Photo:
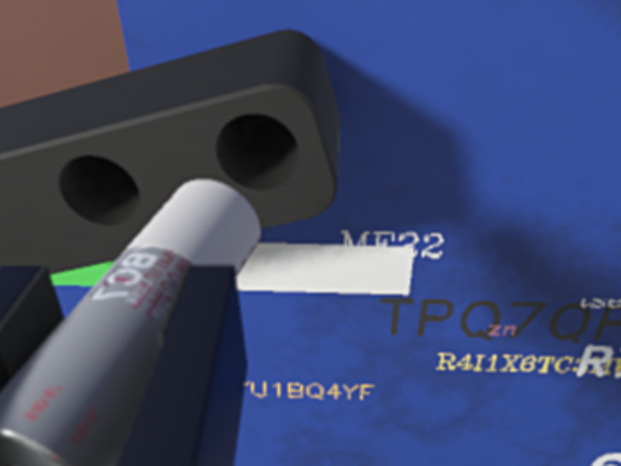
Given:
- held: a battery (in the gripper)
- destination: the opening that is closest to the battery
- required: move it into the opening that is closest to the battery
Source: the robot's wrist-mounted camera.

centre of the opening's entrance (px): (257, 153)
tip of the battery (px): (216, 221)
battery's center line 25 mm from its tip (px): (165, 289)
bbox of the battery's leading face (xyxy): [173, 178, 260, 259]
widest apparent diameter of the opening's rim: 85 px
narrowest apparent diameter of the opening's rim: 75 px
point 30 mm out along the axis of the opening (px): (242, 215)
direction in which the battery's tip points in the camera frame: [0.26, -0.65, 0.72]
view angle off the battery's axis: 41.9 degrees
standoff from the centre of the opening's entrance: 30.9 mm
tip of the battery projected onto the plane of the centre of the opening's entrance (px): (235, 156)
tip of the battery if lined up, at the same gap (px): (242, 217)
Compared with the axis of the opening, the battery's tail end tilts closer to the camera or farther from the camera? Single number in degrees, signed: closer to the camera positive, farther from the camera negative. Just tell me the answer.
-5.4
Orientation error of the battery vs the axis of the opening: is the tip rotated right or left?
right
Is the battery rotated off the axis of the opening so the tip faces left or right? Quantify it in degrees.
13.2 degrees right
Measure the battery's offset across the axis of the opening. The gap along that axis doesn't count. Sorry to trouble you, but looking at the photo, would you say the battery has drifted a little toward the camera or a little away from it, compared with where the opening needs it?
away
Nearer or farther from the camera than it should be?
farther
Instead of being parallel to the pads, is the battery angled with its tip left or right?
right
